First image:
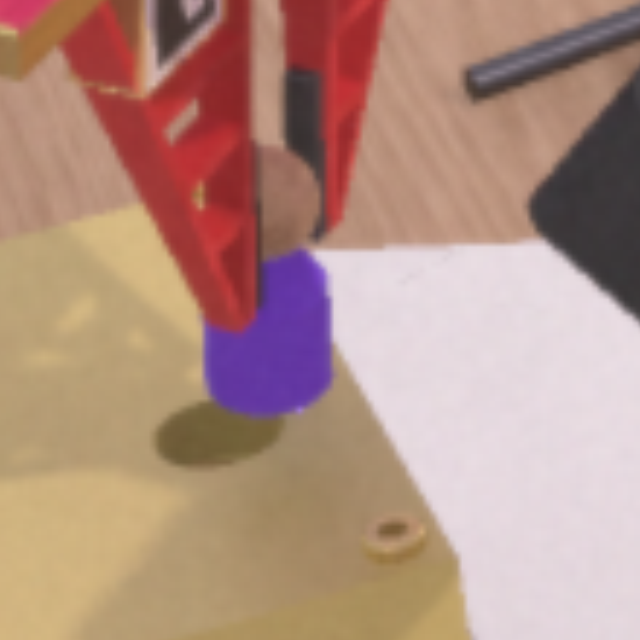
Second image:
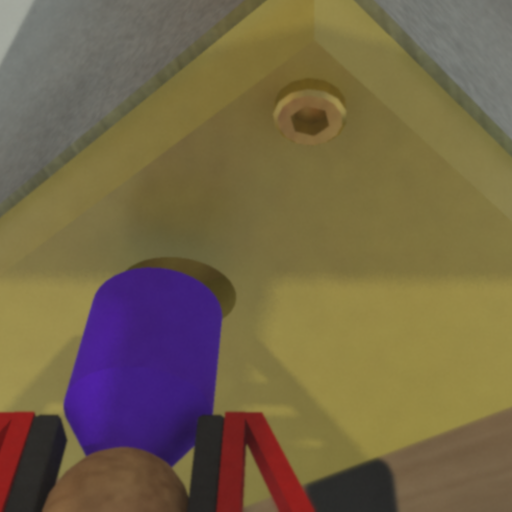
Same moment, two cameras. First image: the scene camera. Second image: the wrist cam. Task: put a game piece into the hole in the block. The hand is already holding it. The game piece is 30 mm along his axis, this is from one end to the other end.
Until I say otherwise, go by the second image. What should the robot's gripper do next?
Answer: Swing the game piece's tail end 7 degrees away from the camera, pivoting on its leading end. Move the game piece 1.8 mm right and 7.3 mm away from the camera. Then push it straight in.
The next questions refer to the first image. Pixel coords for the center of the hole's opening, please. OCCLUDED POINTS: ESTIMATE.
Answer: (218, 432)
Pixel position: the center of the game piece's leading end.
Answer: (269, 381)
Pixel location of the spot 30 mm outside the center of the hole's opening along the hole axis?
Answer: (180, 200)
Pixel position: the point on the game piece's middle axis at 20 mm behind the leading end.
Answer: (262, 231)
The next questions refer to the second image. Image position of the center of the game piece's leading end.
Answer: (158, 310)
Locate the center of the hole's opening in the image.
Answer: (177, 294)
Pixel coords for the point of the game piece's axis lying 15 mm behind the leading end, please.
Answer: (134, 433)
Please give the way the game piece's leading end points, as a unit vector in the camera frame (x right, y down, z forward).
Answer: [0.00, -0.57, 0.82]
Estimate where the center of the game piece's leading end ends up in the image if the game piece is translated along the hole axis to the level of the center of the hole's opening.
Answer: (168, 255)
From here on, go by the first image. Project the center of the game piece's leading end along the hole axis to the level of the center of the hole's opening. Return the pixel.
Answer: (278, 439)
